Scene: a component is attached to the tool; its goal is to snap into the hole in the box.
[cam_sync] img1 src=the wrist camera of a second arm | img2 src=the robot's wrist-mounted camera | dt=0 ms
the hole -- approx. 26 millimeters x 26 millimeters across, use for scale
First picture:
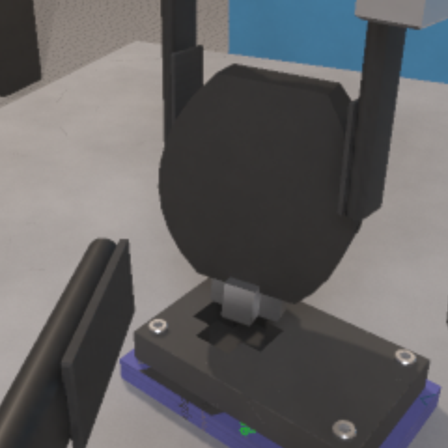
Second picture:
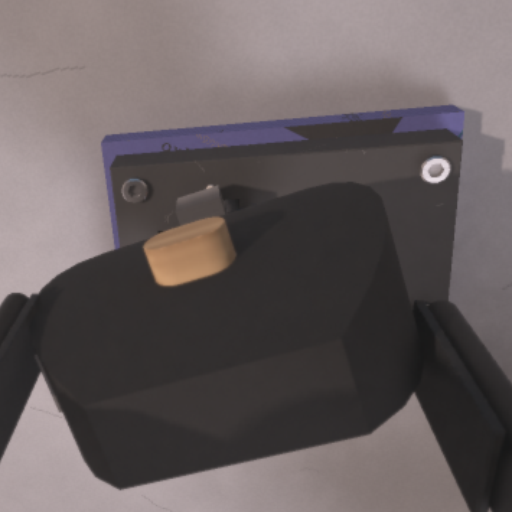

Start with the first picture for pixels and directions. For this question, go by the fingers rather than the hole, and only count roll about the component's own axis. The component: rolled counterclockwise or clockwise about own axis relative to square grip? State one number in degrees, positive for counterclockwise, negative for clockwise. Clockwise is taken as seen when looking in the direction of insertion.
+18

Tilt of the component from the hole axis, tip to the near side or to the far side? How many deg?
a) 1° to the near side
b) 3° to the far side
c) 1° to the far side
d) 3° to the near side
d

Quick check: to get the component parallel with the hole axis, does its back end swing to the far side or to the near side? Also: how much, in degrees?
3° to the near side

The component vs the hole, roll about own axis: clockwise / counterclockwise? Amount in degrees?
14° counterclockwise

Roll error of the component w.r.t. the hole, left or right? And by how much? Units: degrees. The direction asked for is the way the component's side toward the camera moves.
14° right

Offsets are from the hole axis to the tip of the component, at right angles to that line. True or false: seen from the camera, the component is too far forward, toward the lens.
False

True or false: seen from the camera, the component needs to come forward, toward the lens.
True
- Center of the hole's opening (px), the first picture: (237, 323)
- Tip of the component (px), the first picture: (249, 304)
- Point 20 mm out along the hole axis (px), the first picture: (238, 270)
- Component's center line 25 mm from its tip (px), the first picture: (257, 234)
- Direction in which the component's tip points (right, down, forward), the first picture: [-0.06, 0.90, 0.42]
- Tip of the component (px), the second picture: (213, 236)
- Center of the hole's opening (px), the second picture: (214, 252)
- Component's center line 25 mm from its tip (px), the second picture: (215, 275)
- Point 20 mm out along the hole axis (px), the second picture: (214, 291)
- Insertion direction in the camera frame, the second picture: [0.15, -0.40, 0.90]
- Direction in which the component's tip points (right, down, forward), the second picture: [0.14, -0.31, 0.94]
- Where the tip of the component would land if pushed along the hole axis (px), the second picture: (213, 230)
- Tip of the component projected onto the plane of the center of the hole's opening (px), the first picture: (248, 314)

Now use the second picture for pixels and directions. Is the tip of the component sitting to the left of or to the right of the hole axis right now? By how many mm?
0.3 mm left

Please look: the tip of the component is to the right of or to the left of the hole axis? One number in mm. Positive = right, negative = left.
-0.3
